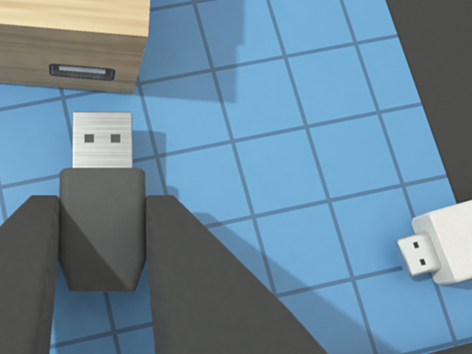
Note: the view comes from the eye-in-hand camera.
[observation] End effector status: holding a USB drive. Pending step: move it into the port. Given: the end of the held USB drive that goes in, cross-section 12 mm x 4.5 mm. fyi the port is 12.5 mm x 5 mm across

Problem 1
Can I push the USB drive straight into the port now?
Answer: No. Tilt the USB drive's tail end 4 deg to the left, pivoting on its tip. Turn it 3 deg clockwise, as seen from its tail end. Shift the USB drive 4.9 mm to the left and 1.6 mm nearer to the camera. Then guide it straight in.
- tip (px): x=102, y=114
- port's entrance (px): x=82, y=72
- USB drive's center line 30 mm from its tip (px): x=102, y=260
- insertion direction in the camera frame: [0.07, -0.97, 0.24]
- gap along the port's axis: 8.3 mm
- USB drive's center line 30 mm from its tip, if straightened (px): x=91, y=259
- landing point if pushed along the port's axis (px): x=105, y=77
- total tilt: 4 deg
